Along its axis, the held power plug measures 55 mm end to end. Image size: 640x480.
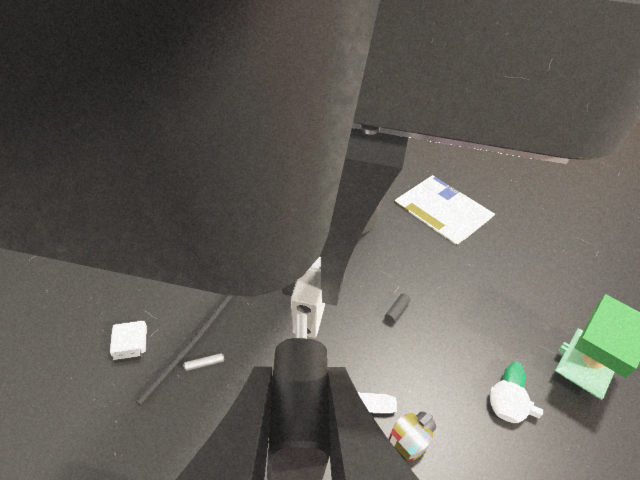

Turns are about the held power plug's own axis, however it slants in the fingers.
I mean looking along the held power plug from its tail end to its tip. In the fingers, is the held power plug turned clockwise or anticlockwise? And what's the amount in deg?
5° clockwise

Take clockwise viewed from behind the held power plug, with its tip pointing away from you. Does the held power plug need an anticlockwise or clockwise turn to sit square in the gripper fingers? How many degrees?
5° anticlockwise
